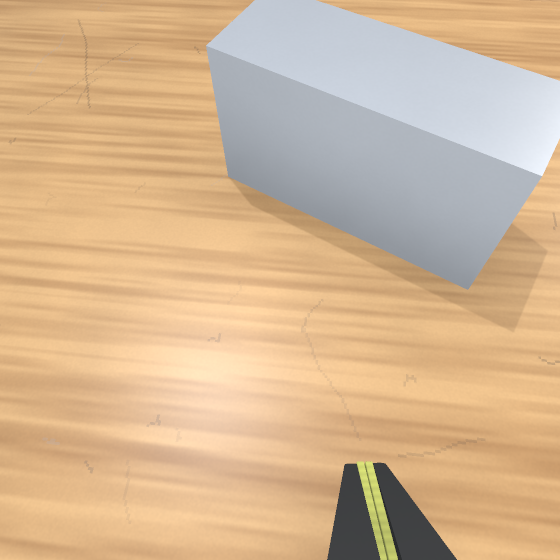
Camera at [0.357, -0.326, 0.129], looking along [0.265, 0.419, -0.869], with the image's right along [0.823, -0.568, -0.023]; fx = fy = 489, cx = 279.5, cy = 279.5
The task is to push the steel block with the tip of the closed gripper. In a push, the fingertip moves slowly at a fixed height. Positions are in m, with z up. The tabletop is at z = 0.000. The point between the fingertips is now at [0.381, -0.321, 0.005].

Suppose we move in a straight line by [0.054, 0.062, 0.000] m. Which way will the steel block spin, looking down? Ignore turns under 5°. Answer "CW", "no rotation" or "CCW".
CCW
